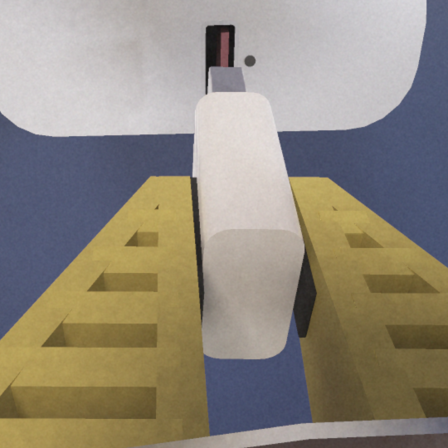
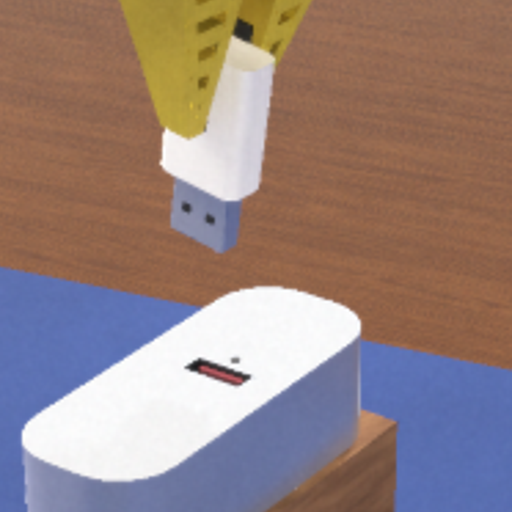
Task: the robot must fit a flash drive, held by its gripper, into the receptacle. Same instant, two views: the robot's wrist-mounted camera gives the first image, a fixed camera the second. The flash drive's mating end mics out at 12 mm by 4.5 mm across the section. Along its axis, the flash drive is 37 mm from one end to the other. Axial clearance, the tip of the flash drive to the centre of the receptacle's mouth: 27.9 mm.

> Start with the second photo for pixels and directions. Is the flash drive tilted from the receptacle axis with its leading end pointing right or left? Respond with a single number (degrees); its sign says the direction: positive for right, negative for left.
-7
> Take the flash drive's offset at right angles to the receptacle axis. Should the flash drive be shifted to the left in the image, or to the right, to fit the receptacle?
It should be shifted to the right.
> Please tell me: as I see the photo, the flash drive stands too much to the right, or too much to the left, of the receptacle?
Too much to the left
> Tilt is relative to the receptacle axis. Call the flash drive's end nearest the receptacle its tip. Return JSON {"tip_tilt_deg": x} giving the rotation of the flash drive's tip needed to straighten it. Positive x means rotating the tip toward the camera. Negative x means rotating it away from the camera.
{"tip_tilt_deg": 6}
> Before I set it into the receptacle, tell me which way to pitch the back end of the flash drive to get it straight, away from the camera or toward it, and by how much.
Away from the camera by 6°
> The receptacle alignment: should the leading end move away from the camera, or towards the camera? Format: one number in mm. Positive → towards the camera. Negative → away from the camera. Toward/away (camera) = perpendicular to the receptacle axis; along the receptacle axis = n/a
-0.3
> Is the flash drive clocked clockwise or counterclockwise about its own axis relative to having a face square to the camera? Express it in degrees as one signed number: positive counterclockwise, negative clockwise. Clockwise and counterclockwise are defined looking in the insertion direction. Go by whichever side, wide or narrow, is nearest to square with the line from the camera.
-35
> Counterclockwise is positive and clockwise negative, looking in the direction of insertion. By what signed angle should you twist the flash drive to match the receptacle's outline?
+2°
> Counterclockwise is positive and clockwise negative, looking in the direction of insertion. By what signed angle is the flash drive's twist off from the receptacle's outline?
-2°
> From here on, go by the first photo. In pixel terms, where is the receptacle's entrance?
(219, 61)
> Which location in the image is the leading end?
(222, 106)
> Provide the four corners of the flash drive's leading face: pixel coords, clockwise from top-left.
(209, 66), (242, 66), (235, 144), (204, 143)
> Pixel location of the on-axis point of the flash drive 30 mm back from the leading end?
(240, 248)
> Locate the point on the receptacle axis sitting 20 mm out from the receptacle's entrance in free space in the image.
(228, 98)
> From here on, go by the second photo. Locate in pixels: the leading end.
(203, 236)
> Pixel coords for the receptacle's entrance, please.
(218, 372)
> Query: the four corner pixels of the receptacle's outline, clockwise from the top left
(182, 368), (199, 357), (254, 376), (238, 387)
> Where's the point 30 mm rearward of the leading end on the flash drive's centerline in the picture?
(220, 86)
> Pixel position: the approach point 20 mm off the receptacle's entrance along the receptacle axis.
(216, 275)
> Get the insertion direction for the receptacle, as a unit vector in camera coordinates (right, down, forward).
[-0.02, 0.84, 0.54]
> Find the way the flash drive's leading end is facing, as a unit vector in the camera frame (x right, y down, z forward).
[-0.15, 0.78, 0.61]
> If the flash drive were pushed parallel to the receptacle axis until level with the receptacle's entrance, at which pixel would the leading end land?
(206, 373)
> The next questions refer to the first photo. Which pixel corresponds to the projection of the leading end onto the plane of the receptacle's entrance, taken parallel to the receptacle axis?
(211, 52)
